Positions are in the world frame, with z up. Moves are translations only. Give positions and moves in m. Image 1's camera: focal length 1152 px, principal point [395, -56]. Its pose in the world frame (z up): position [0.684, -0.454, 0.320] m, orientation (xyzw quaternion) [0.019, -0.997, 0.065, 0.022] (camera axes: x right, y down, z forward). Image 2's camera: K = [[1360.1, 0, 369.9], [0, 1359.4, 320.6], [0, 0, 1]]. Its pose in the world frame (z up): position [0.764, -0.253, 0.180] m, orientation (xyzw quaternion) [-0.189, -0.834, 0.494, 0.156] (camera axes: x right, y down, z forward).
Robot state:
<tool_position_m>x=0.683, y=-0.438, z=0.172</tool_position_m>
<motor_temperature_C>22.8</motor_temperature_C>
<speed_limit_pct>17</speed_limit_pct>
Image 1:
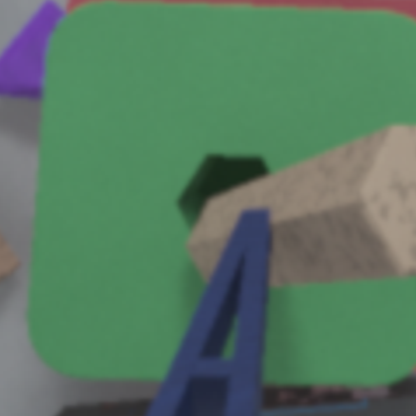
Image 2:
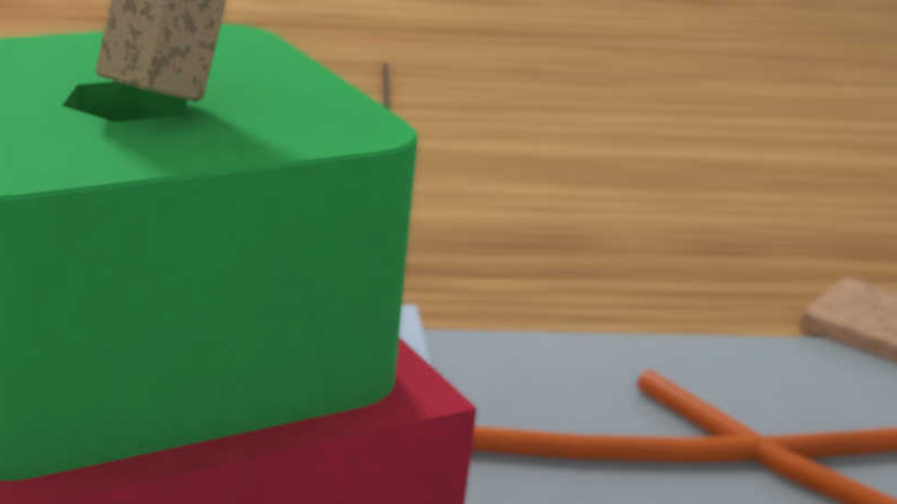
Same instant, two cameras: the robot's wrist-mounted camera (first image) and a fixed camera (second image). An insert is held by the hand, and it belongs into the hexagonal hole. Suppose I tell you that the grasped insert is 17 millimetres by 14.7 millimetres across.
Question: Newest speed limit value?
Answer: 17%
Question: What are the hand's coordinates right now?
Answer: x=0.683, y=-0.438, z=0.172
